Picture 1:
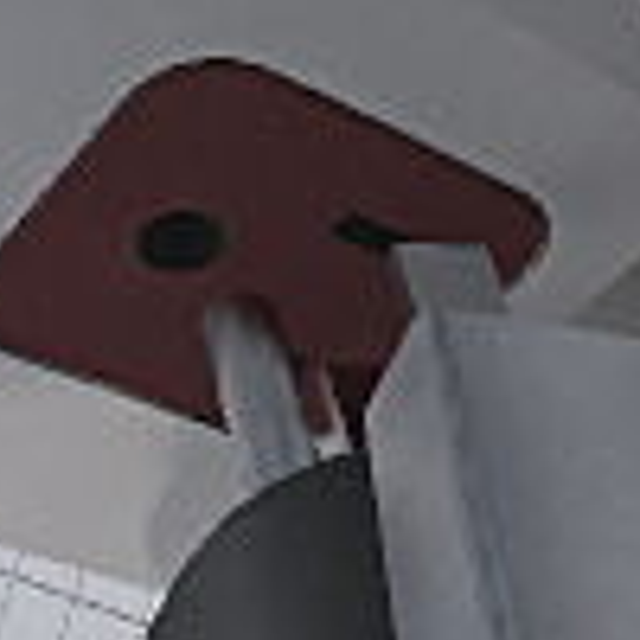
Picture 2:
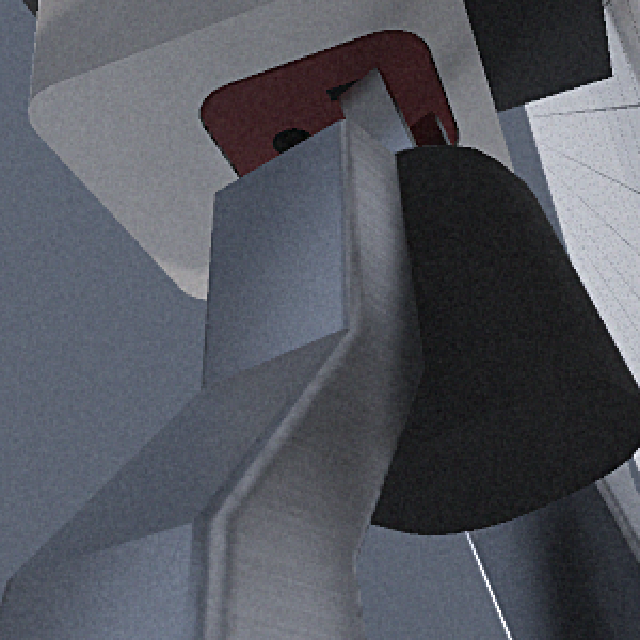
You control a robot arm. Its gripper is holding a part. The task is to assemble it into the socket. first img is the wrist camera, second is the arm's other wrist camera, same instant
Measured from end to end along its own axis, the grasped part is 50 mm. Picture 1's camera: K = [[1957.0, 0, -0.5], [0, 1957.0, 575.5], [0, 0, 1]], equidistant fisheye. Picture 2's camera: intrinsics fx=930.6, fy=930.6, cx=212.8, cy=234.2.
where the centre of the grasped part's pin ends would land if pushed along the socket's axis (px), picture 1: (318, 278)
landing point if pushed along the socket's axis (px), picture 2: (354, 113)
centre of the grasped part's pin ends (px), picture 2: (357, 128)
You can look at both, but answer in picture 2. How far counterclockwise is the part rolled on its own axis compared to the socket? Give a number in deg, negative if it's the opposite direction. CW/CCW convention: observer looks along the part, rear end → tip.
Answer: +19.6
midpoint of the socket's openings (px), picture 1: (257, 273)
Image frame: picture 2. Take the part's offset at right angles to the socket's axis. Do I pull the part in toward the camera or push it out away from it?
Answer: Push it out away from the camera, 2 mm.
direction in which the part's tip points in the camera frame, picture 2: [-0.19, -0.76, 0.62]
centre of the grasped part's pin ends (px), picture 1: (324, 309)
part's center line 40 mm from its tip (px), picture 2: (463, 389)
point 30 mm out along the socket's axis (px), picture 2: (362, 318)
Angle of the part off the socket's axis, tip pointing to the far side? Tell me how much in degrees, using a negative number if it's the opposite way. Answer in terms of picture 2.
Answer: +1.2
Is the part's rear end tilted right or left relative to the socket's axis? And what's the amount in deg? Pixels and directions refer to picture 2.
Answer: right, 8.8°
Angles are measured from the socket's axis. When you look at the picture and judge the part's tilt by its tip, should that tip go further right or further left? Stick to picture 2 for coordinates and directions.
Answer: The tip should go further right.
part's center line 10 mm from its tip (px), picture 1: (365, 444)
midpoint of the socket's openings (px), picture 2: (332, 128)
